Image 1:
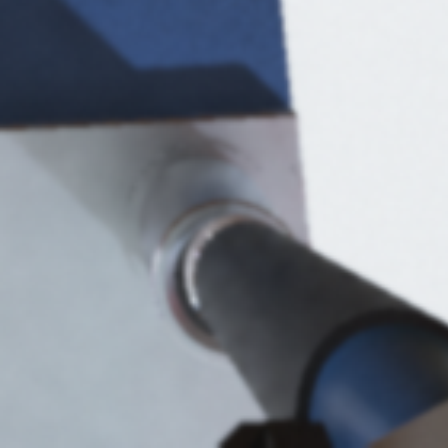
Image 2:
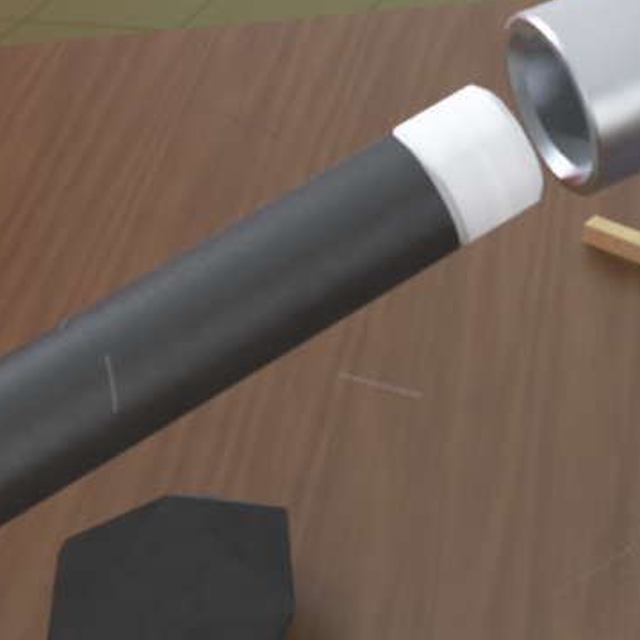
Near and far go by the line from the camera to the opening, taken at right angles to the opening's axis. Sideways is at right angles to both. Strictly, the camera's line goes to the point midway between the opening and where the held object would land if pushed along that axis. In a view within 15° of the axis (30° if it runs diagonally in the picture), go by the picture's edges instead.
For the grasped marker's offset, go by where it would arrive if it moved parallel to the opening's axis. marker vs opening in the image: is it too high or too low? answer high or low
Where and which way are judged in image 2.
low

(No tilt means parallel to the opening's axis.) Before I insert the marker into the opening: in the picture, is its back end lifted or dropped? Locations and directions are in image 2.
Dropped

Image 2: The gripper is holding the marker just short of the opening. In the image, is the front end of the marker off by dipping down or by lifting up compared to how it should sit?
up

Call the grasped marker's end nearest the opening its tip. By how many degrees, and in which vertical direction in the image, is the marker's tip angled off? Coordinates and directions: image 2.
8° up

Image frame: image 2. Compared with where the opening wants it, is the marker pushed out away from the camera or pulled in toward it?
Pushed out

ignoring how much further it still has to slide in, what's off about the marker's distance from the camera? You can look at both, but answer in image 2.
it's too far

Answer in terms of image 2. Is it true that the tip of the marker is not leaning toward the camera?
No
